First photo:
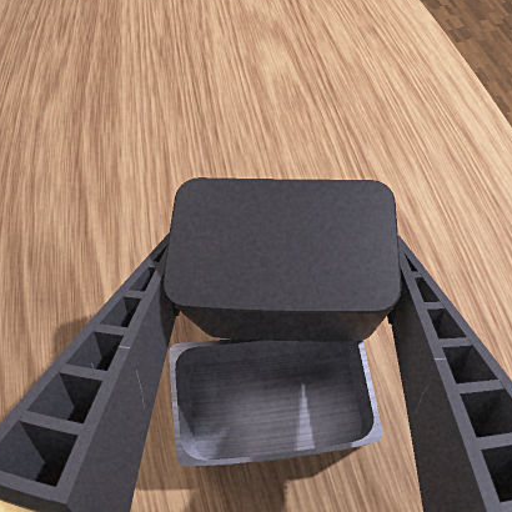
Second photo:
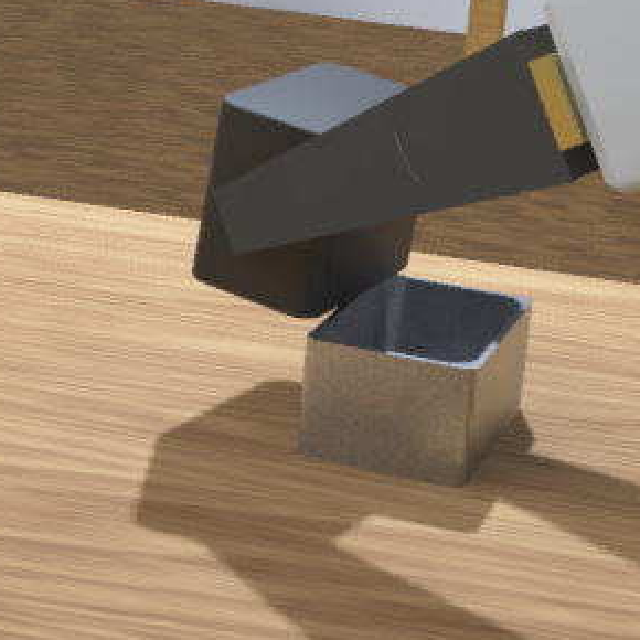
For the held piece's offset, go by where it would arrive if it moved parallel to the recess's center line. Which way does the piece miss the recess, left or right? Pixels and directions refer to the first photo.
right
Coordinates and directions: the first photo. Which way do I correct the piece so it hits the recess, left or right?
left
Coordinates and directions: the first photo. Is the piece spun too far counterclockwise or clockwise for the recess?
Clockwise
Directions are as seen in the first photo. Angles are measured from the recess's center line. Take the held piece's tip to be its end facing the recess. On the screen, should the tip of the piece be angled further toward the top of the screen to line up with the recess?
No
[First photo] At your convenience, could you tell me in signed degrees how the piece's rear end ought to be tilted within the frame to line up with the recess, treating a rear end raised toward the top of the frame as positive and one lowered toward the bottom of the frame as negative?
+6°
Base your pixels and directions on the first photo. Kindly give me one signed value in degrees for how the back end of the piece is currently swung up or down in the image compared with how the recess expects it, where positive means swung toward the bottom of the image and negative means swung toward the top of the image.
+6°
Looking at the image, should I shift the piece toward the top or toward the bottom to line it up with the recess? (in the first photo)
Shift it toward the bottom of the image.
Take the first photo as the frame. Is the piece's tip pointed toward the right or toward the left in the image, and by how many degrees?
Toward the right, 2°
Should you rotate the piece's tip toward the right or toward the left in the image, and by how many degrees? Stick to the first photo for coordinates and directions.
Toward the left, 2°
